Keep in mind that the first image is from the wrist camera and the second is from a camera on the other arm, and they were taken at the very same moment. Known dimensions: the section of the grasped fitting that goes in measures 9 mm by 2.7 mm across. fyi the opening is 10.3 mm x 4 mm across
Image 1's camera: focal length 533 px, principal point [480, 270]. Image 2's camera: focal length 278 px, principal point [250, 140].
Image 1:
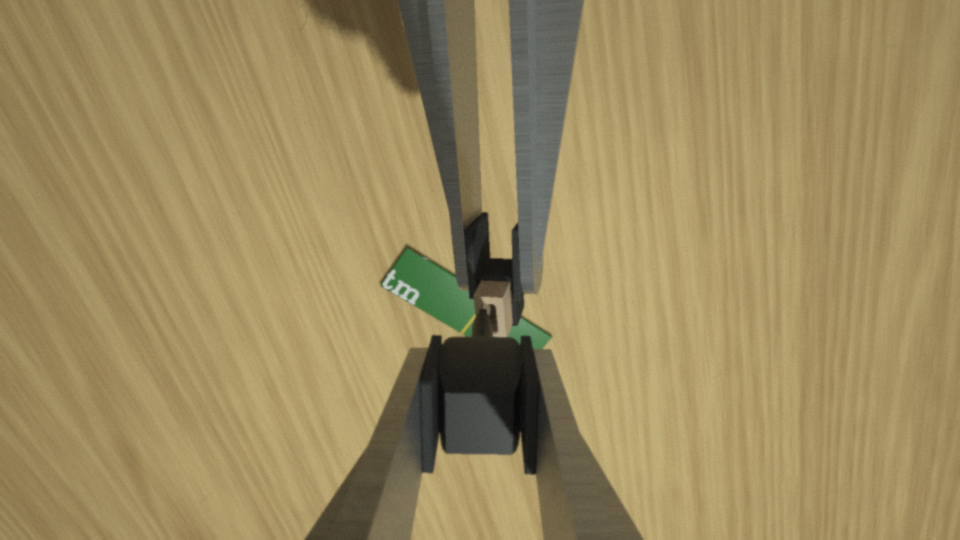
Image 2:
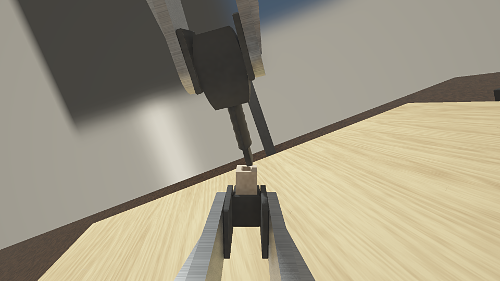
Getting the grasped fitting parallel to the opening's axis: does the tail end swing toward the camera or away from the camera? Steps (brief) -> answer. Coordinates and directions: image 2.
If it were straight, the grasped fitting would be seen about 80° from end-on
It's seen about 68° from end-on
Its tail end leans 80 - 68 = 12° toward the camera, so its tip points away from the camera
Answer: away

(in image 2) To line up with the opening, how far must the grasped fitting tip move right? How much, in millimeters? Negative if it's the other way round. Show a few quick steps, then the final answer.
Tip at [250, 162], opening at [246, 168]
Gap along the axis ≈ 2.8 mm
Pushed straight in, it lands at [250, 168]
Its miss has a component of 3.5 px right
Scale that way ≈ 2.21 px/mm
Offset = 3.5 / 2.21 = 1.6 mm
Answer: -1.6

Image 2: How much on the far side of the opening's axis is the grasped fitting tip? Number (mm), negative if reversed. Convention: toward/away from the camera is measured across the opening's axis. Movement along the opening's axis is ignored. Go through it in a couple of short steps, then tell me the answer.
Image 2: tip at [250, 162], opening at [246, 168]
Image 1: tip at [482, 322], opening at [490, 318]
Let g be the gap along the axis, d the offset away from image 2's camera, and s the offset to the right in image 2
s ≈ 1.6 mm
In image 2 it looks 2.6 mm out along the axis: 0.98 g + 0.2 d = 2.6
In image 1 it looks 1.9 mm out along the axis: 0.59 g + 0.73 d + 0.33 s = 1.9
Solving: g = 2.7 mm, d = -0.3 mm
Answer: -0.3

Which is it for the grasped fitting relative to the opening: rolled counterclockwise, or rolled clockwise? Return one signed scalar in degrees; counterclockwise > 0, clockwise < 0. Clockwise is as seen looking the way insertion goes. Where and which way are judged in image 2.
-4

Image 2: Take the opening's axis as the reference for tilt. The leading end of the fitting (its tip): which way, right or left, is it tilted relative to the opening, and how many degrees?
Right, 14°

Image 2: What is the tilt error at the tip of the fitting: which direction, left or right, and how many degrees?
Right, 14°
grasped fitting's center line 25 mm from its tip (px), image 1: [481, 357]
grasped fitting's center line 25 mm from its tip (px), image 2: [235, 109]
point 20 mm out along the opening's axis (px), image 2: [246, 124]
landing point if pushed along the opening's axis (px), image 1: [484, 317]

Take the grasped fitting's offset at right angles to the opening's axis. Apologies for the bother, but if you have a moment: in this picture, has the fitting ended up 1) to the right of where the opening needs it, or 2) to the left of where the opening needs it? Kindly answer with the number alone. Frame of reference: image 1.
2

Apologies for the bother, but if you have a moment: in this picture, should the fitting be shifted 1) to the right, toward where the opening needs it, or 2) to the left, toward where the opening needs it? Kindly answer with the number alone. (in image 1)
1
